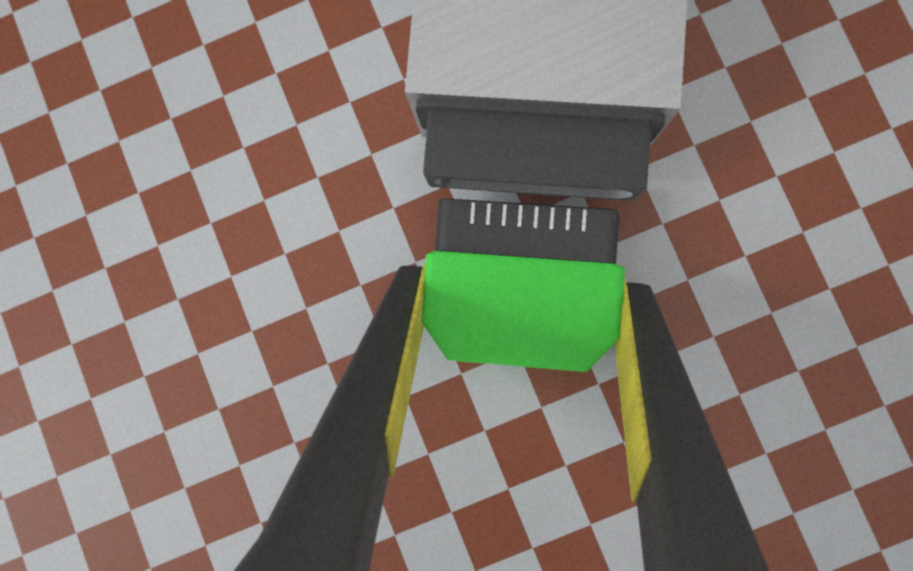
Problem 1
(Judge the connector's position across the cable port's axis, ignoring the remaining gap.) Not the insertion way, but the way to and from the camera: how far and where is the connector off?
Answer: 7 mm too far from the camera
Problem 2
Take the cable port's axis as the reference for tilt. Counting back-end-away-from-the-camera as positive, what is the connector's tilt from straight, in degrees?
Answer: 4 degrees
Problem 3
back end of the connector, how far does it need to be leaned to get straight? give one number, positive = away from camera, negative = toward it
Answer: -4°
